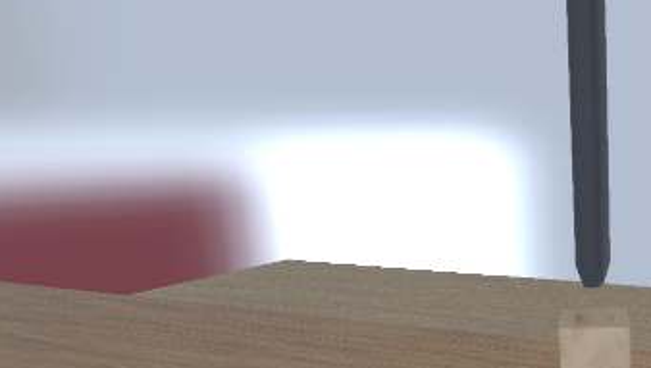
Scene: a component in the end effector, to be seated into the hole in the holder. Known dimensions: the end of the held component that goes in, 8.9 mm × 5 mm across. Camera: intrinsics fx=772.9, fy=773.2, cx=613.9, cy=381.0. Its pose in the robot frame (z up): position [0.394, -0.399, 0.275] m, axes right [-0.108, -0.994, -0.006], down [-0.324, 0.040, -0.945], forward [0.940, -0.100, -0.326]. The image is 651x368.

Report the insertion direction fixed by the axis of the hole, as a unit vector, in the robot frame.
[-0.03, 0.00, -1.00]
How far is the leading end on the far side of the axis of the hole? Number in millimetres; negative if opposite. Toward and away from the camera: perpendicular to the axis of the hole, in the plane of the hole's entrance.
-0.4
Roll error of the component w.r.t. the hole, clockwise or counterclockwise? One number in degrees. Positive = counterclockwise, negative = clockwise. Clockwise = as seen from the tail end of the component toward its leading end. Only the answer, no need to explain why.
-22.2
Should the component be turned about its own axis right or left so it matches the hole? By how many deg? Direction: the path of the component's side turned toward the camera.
Right, 22.2°
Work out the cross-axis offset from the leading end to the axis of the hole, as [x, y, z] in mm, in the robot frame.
[0.4, 0.0, 0.0]
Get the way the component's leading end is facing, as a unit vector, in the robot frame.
[0.01, -0.01, -1.00]
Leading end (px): [593, 284]
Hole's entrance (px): [594, 318]
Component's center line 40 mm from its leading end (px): [587, 50]
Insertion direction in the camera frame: [0.01, 0.95, 0.30]
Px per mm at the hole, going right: 5.3
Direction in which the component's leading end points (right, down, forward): [0.02, 0.94, 0.33]
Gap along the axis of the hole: 6.4 mm
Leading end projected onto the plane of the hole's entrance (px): [594, 318]
